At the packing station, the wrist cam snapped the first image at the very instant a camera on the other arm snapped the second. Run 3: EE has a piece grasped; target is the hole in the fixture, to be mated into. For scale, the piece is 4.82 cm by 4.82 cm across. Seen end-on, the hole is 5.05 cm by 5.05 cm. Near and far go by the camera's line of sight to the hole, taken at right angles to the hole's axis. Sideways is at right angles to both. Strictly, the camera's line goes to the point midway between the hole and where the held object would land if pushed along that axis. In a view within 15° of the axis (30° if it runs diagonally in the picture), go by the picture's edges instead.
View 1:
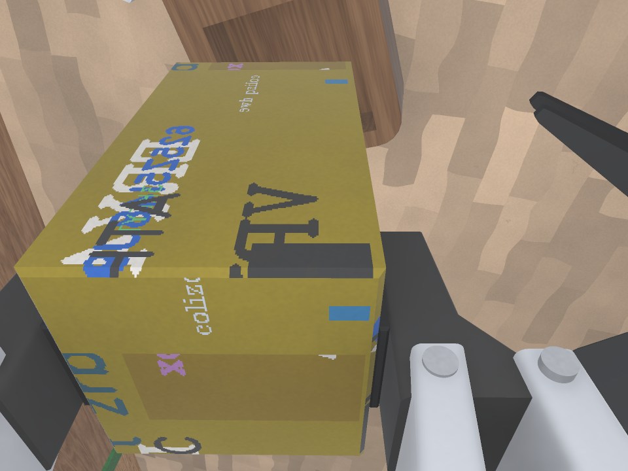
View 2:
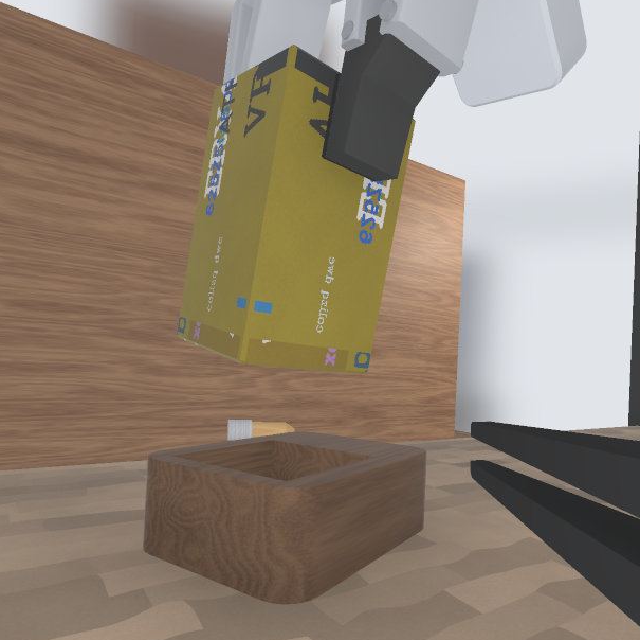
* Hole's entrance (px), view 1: (292, 80)
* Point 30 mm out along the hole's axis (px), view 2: (282, 371)
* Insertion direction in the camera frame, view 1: [0.18, -0.63, 0.75]
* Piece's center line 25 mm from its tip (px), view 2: (282, 284)

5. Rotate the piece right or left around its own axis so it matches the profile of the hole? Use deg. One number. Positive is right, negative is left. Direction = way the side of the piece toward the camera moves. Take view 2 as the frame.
17
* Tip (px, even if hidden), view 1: (269, 140)
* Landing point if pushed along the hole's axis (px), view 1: (293, 94)
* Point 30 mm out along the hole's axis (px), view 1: (272, 117)
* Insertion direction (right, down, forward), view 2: [-0.05, 1.00, -0.01]

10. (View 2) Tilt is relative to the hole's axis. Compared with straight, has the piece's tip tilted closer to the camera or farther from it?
Farther from the camera.

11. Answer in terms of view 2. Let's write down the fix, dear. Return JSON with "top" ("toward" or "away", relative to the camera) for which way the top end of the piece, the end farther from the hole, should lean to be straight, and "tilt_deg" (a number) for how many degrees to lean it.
{"top": "away", "tilt_deg": 7}
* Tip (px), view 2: (270, 355)

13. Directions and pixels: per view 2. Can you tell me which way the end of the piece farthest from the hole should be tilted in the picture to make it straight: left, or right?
Left

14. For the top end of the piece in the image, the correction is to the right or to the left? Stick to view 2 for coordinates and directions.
left
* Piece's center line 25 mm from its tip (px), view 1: (261, 183)
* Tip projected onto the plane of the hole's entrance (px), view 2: (265, 457)

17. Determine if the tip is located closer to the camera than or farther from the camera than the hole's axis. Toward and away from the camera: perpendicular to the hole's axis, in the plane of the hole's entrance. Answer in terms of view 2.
Closer

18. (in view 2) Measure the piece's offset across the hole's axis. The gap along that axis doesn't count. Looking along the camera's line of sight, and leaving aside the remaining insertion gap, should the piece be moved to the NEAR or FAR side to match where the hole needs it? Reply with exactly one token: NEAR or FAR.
FAR
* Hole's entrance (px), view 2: (277, 456)

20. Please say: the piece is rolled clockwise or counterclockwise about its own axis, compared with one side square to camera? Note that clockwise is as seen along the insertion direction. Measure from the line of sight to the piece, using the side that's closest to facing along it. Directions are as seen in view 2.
Counterclockwise

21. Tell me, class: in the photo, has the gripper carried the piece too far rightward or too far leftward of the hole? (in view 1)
It has carried it too far rightward.

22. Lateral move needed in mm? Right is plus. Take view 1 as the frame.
-2.5 mm
